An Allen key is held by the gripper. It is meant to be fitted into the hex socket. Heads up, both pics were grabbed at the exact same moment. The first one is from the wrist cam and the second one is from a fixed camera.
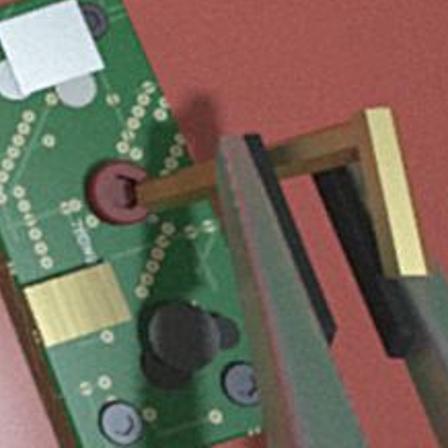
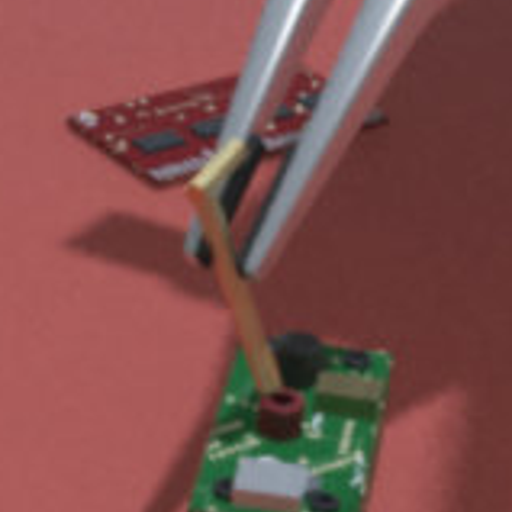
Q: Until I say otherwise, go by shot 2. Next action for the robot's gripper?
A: Tilt the Allen key's rear end 22 degrees right and 2 degrees closer to the camera, pivoting on its tip. Roll it 18 degrees counterclockwise, as seen from its rear end. Shift the Allen key 2.0 mm right and 1.5 mm closer to the camera. Then slide it straight in.
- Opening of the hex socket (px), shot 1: x=124, y=192
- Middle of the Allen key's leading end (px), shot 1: x=148, y=196
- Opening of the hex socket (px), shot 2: x=282, y=399
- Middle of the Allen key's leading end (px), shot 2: x=270, y=388
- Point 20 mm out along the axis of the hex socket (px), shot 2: x=293, y=290
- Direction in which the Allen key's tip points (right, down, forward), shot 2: [0.30, 0.86, 0.42]
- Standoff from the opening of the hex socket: 0.8 mm
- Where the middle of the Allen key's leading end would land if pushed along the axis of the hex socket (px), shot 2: x=270, y=393
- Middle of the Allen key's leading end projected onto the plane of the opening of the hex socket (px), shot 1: x=146, y=197
